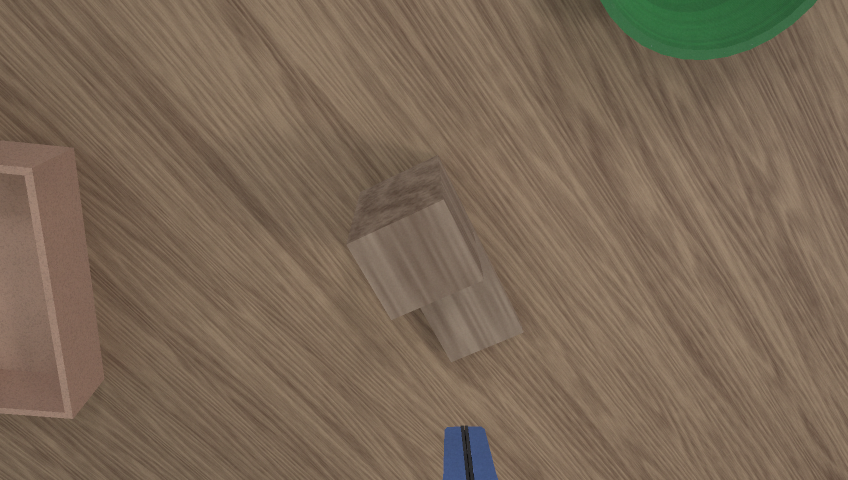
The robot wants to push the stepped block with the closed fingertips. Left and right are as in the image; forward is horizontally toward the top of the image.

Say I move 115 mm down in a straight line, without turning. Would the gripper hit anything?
Yes
